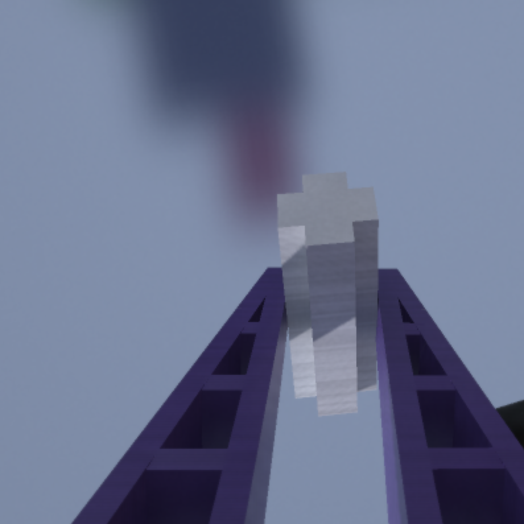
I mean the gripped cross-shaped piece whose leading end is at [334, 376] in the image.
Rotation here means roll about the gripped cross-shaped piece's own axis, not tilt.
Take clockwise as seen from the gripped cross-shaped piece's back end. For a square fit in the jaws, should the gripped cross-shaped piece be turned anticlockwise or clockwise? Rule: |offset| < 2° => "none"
Clockwise
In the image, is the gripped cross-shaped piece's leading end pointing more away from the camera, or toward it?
Away
